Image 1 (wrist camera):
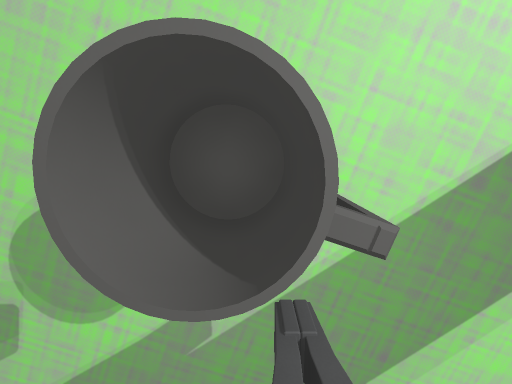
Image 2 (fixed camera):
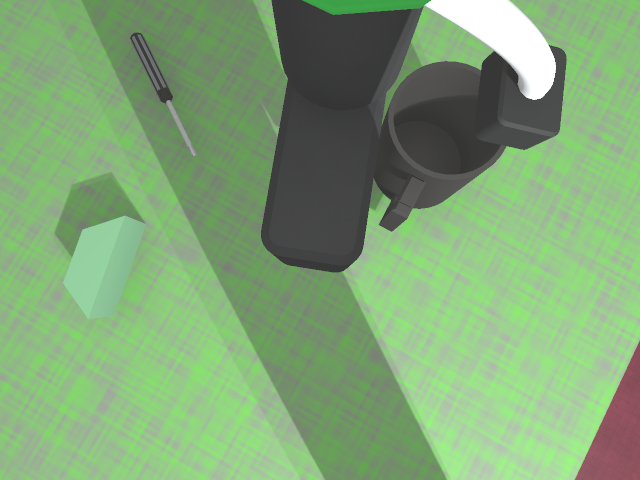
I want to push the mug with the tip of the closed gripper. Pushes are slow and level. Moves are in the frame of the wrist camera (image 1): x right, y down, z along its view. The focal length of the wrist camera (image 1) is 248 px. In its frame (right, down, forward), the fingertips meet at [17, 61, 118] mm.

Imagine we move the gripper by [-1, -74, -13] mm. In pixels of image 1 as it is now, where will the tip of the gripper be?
[294, 162]

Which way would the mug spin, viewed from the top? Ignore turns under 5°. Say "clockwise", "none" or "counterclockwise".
counterclockwise
